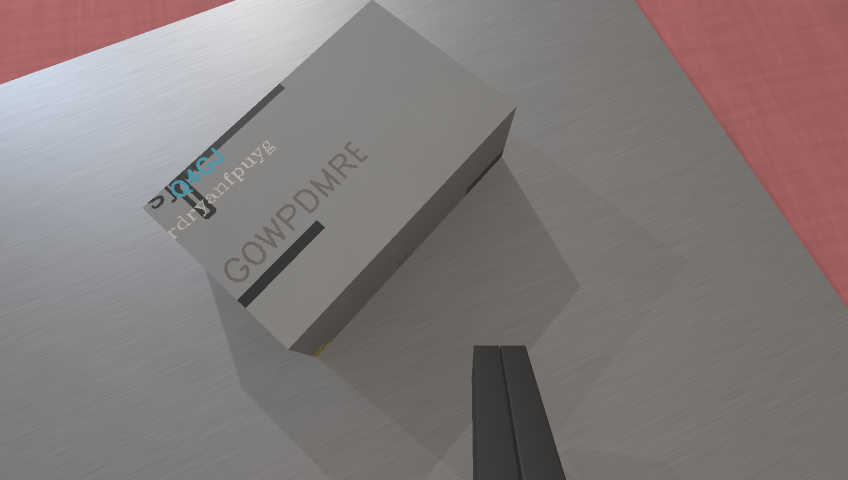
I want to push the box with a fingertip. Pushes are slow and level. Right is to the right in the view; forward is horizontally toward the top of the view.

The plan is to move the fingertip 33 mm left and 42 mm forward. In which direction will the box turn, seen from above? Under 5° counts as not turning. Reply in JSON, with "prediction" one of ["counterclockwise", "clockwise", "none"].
{"prediction": "none"}
